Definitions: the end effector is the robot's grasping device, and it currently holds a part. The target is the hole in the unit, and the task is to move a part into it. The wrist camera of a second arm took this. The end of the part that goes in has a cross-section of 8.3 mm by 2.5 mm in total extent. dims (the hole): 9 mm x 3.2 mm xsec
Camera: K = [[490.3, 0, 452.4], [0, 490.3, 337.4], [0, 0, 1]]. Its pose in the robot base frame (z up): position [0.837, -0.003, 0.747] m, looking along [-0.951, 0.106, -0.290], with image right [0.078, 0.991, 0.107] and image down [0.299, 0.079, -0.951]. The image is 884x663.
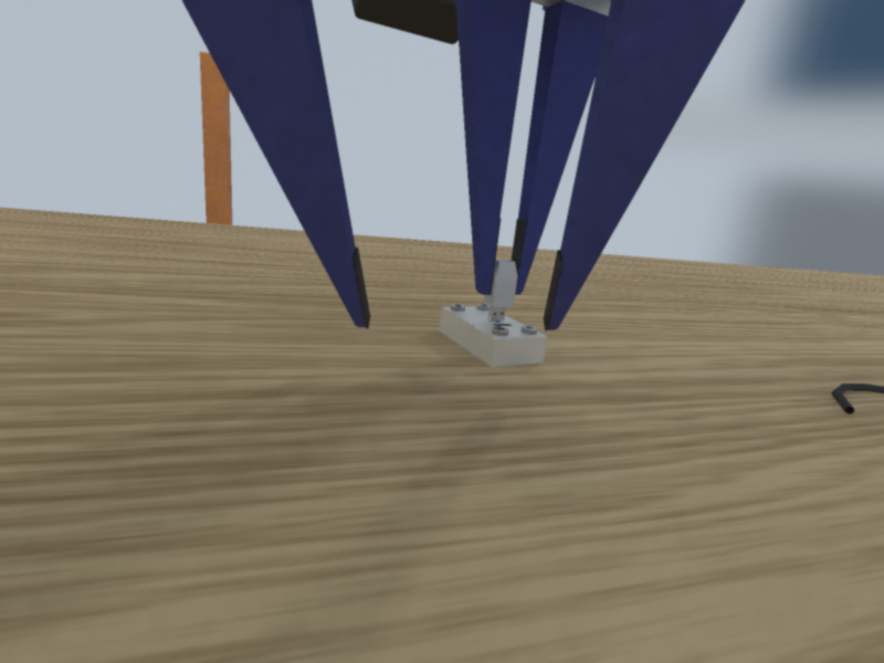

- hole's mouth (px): (503, 325)
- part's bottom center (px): (496, 320)
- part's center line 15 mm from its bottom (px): (500, 286)
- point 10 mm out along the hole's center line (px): (506, 302)
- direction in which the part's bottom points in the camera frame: [-0.11, 0.95, 0.29]
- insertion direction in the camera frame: [-0.11, 0.95, 0.29]

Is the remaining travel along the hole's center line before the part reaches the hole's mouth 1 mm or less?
yes
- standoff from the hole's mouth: 0 mm
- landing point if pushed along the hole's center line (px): (495, 321)
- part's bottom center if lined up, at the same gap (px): (503, 324)

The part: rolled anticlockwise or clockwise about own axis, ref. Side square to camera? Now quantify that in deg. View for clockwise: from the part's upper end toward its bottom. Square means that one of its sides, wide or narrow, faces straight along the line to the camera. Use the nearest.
34 deg anticlockwise

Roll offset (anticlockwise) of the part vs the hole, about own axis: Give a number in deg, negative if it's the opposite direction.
0

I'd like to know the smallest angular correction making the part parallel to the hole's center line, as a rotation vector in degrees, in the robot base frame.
[0, 0, 0]

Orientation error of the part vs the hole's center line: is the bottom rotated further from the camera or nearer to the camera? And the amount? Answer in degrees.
0 deg

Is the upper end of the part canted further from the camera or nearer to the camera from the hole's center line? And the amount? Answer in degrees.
0 deg

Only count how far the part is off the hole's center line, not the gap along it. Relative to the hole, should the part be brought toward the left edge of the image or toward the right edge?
It should be brought toward the right edge.

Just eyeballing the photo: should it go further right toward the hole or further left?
It should go further right.

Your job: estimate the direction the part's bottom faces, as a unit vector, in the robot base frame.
[0.00, 0.00, -1.00]

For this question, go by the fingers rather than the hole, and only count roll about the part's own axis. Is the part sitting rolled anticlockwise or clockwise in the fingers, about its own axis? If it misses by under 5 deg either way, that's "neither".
neither

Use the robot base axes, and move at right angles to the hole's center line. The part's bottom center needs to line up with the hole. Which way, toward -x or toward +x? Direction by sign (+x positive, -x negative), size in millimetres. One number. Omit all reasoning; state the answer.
6

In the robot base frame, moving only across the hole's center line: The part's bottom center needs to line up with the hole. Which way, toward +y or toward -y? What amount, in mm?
2 mm +y
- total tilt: 0 deg
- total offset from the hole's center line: 6 mm
